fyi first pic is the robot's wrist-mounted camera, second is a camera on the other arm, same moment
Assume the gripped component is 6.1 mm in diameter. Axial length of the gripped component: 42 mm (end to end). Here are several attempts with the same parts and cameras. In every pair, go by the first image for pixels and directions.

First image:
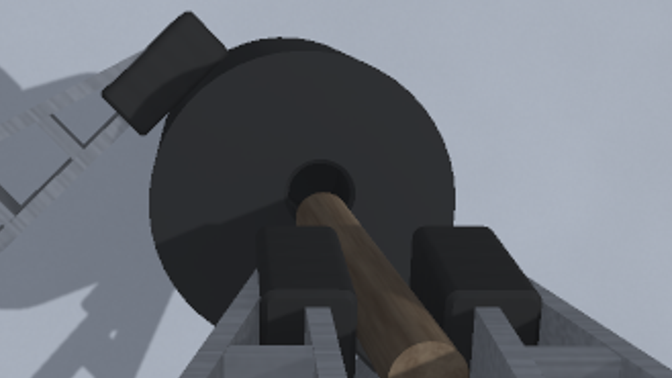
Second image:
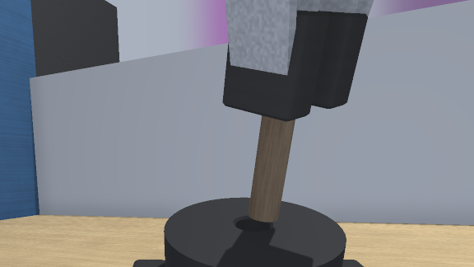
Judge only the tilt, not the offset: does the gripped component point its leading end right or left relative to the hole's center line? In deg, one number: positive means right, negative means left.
-4
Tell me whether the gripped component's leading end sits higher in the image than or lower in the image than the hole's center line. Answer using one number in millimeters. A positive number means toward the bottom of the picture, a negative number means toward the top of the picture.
2.3
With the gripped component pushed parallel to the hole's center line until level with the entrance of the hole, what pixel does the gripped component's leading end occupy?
(319, 213)

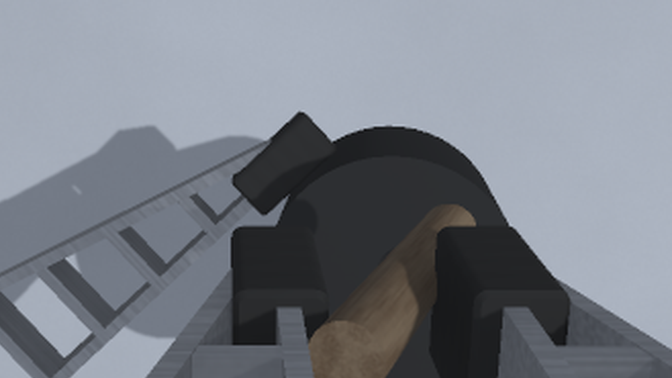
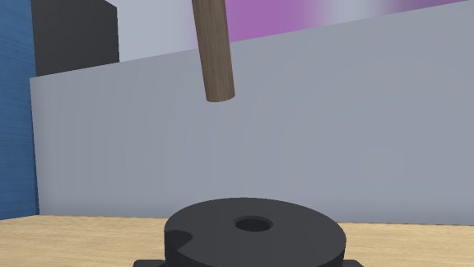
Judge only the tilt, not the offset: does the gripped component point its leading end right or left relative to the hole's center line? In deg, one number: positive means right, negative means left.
14
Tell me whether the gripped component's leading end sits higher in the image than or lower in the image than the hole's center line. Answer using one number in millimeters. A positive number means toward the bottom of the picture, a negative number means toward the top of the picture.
-12.4
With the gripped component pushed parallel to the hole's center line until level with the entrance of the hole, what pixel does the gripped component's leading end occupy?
(437, 187)

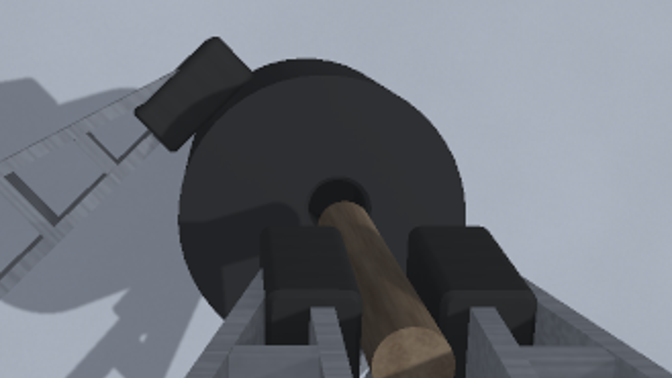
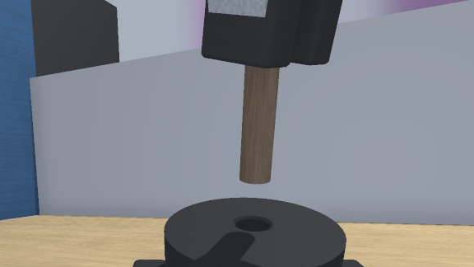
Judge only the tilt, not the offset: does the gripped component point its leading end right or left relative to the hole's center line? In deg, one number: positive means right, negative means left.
0
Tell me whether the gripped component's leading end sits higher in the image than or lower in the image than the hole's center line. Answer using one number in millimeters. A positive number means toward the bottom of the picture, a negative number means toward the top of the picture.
0.0
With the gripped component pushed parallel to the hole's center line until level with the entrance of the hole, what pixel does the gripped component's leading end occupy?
(335, 209)
